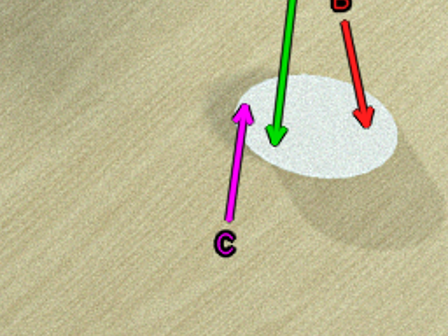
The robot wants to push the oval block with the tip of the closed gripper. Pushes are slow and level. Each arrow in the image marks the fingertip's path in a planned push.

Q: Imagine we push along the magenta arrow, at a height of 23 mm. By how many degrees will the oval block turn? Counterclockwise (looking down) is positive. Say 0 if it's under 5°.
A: -20
